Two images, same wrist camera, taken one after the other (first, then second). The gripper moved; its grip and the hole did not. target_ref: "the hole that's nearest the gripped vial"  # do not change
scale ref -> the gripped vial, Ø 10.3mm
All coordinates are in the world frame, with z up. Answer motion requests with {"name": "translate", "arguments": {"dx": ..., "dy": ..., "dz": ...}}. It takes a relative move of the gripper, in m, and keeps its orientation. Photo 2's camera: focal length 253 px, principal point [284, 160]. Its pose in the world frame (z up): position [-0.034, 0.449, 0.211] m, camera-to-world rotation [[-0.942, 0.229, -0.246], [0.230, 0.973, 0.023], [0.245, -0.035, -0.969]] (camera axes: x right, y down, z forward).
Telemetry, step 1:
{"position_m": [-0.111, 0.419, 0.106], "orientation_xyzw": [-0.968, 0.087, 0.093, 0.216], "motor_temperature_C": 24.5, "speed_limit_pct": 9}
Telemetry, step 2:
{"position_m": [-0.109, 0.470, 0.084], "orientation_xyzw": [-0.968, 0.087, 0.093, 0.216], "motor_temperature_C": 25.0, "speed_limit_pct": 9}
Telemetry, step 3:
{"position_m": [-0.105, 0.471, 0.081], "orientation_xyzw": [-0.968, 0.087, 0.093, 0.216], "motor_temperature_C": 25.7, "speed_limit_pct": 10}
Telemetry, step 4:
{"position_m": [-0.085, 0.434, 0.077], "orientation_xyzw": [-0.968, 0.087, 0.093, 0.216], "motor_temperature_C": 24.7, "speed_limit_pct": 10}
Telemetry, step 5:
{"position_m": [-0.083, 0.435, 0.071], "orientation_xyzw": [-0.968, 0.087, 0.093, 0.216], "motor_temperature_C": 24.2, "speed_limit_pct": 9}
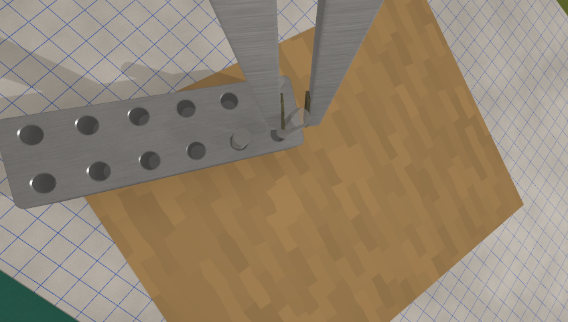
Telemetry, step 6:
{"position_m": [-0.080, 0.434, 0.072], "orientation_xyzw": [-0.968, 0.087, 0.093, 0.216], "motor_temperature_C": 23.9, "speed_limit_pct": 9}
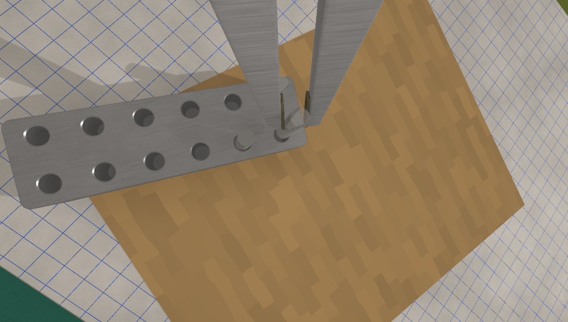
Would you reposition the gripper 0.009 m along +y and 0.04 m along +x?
{"name": "translate", "arguments": {"dx": 0.040, "dy": 0.009, "dz": 0.000}}
